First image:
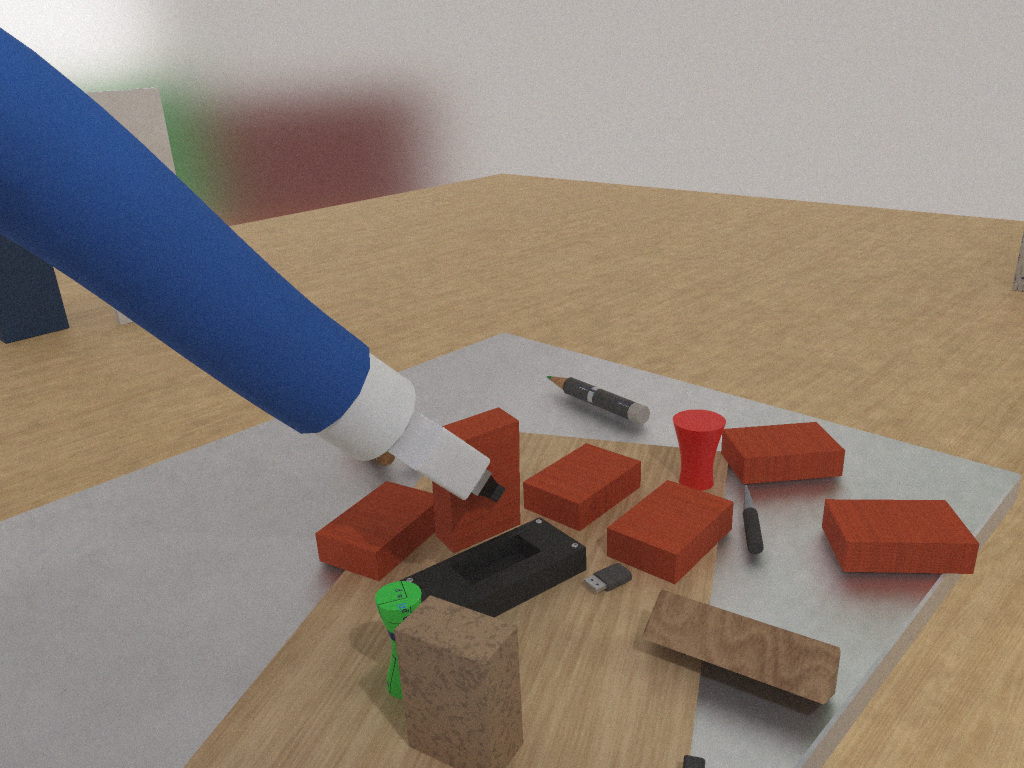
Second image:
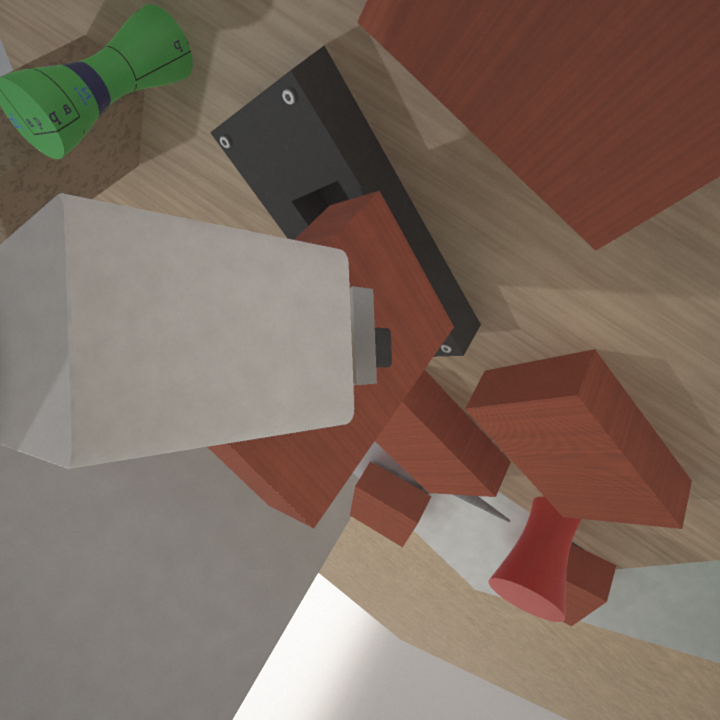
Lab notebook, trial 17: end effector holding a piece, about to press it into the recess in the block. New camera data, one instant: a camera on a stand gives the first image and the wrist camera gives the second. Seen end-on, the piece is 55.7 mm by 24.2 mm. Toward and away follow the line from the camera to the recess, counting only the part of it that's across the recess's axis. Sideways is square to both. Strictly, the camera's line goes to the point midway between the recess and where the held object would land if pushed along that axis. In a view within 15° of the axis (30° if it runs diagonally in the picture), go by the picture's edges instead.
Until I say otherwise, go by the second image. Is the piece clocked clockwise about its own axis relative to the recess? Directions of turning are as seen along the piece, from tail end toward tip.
yes

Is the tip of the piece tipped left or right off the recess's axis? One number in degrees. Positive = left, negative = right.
-2.5

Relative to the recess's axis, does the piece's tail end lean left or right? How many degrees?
2.5° left

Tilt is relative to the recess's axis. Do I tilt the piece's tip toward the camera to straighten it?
No.

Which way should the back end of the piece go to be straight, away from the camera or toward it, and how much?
Toward the camera, 3.2 degrees.

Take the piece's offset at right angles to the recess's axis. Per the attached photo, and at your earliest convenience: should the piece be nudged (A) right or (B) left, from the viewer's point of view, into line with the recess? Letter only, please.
B

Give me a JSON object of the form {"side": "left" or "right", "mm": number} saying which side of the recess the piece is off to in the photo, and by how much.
{"side": "right", "mm": 13.3}

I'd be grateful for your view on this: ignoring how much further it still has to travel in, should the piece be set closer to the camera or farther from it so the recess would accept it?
farther
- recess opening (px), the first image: (495, 558)
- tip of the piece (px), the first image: (478, 530)
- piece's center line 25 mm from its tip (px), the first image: (477, 500)
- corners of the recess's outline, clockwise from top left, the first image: (448, 565), (517, 534), (541, 551), (471, 584)
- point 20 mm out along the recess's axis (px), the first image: (494, 533)
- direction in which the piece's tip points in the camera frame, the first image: [0.02, 0.90, 0.44]
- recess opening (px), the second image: (356, 256)
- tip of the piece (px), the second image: (393, 267)
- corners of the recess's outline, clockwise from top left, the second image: (291, 201), (338, 180), (419, 309), (370, 315)
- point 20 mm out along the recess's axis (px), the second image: (329, 289)
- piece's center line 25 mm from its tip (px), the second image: (353, 314)
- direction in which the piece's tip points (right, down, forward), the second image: [0.55, -0.70, 0.45]
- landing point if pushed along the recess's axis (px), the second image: (406, 251)
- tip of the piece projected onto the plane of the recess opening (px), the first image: (479, 541)
